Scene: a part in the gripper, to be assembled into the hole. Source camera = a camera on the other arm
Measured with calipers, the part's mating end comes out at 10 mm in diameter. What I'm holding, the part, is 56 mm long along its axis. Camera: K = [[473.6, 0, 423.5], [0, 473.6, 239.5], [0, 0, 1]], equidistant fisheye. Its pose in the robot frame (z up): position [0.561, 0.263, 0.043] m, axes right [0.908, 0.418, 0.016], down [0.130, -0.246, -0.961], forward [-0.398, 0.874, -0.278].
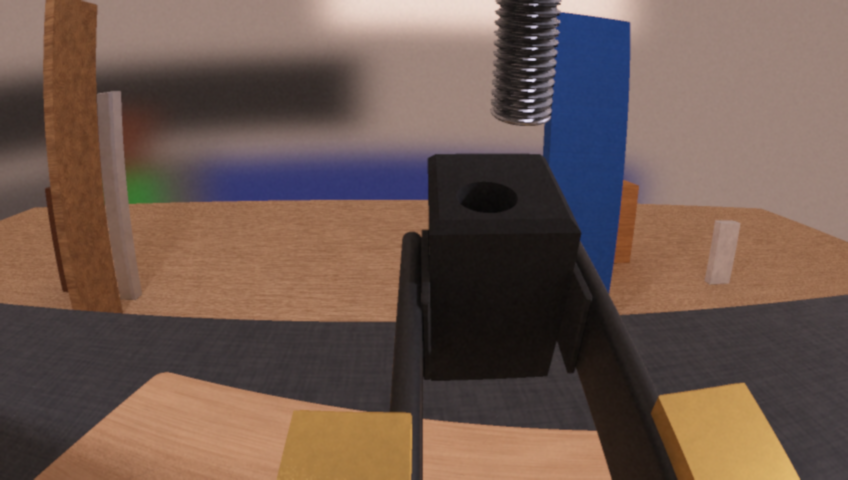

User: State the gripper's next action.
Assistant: Shift the part 4.7 mm left and 1.6 mm away from the camera. Then push it straight in.
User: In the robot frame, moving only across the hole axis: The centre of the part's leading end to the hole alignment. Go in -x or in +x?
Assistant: -x
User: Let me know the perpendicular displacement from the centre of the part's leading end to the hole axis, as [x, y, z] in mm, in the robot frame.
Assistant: [-4.9, 0.3, 0.7]
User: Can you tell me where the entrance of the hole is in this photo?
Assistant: (487, 196)
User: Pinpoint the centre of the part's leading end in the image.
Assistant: (520, 115)
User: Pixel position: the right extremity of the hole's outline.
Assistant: (517, 199)
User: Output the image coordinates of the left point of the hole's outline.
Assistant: (456, 194)
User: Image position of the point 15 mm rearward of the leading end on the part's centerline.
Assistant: (527, 23)
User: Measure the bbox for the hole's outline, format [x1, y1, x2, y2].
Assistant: [456, 181, 517, 213]
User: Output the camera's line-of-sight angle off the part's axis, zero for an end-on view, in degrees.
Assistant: 69°
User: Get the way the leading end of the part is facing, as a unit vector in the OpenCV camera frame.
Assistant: [0.01, 0.80, 0.60]
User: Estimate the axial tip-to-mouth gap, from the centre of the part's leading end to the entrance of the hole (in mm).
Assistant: 16.5 mm
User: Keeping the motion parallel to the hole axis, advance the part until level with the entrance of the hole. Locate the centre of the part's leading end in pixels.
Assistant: (512, 203)
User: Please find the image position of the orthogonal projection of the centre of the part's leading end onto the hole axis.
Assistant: (491, 109)
